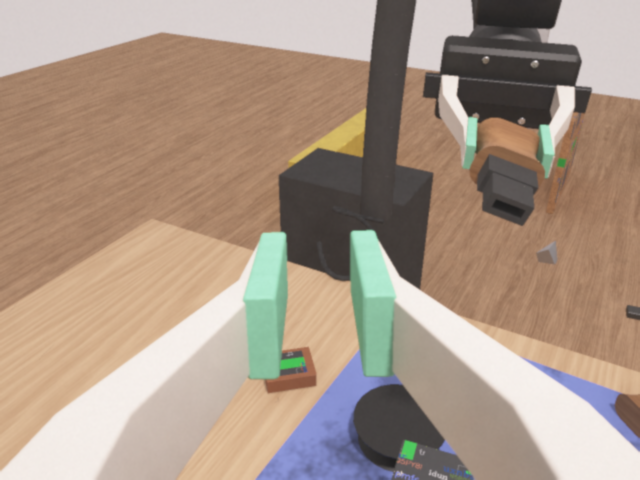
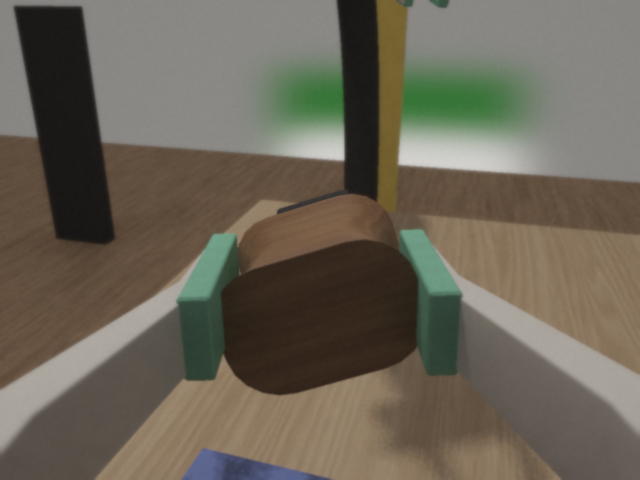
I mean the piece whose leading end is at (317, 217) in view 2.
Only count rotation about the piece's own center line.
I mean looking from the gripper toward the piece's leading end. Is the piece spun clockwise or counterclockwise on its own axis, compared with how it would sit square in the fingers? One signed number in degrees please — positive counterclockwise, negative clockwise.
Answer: 16

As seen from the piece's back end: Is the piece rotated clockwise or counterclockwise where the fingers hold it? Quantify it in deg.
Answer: Counterclockwise, 16 degrees
